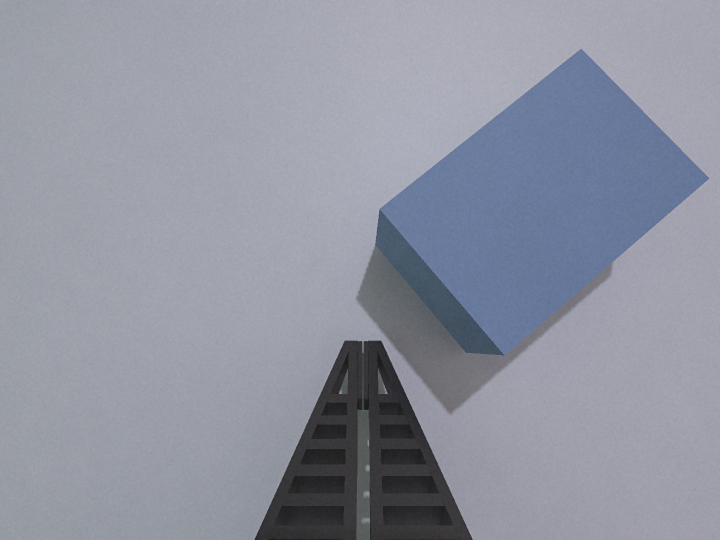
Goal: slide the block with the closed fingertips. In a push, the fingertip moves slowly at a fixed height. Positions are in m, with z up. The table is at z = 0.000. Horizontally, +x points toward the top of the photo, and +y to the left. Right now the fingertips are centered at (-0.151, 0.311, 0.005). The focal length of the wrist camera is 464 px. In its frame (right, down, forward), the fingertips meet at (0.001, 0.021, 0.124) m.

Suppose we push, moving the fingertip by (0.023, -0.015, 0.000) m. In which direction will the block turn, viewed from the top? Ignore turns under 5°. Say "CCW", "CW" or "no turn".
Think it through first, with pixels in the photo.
The push goes from (362, 346) to (419, 263).
In the photo, it goes mostly up.
The center of mass is at (517, 216). Projected to the push's height, it's at (502, 228).
The push's line passes left of the center of mass.
Pushing up, left of the center of mass, turns it clockwise.
Answer: CW

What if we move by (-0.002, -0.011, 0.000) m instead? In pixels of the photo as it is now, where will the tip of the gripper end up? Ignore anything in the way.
(403, 353)

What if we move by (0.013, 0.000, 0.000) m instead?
(362, 299)
